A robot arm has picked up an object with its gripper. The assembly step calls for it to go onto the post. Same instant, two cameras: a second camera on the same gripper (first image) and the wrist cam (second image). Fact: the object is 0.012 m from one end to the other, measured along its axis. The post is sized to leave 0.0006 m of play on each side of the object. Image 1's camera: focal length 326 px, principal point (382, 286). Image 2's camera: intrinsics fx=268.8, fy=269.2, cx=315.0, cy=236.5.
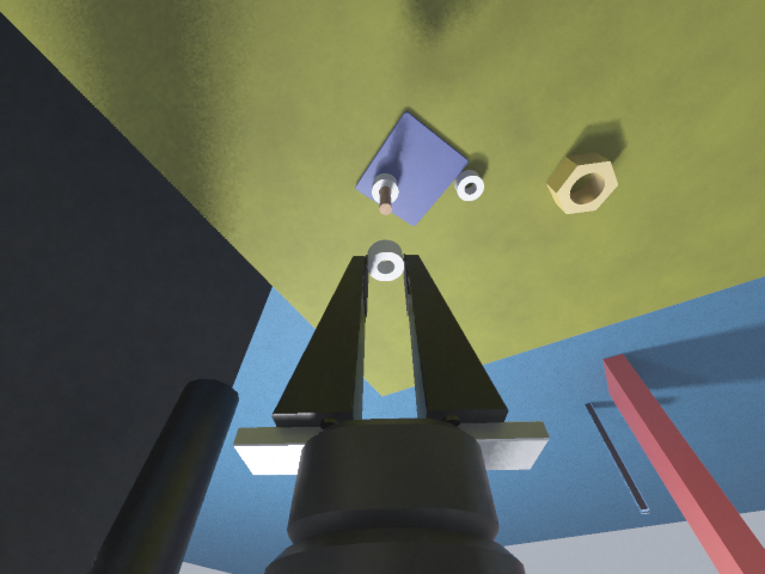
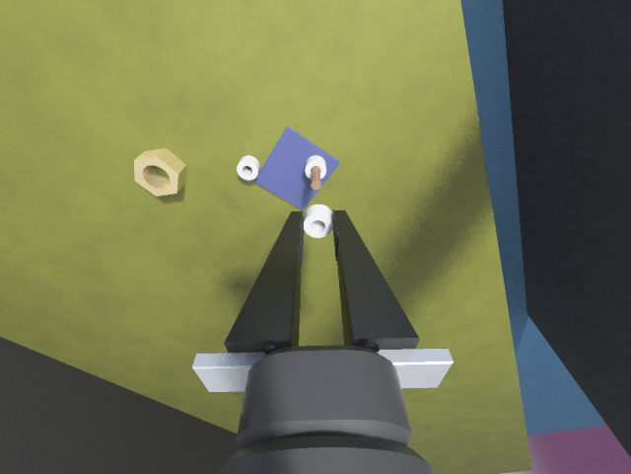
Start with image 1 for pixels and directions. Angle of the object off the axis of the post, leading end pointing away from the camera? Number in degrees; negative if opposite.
-1
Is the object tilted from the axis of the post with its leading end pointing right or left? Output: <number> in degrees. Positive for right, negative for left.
-2
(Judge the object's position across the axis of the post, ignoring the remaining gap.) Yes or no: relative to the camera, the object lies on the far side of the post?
Yes
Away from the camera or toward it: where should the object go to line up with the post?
Toward it
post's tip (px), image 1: (385, 209)
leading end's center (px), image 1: (384, 254)
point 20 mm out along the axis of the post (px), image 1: (386, 223)
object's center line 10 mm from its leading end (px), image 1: (385, 264)
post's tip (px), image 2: (316, 185)
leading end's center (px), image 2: (318, 216)
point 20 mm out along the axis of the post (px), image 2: (316, 197)
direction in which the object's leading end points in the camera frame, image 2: [0.03, -0.62, 0.79]
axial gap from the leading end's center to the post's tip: 51.1 mm
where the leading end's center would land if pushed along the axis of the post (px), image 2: (317, 182)
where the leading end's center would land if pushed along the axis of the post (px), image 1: (383, 213)
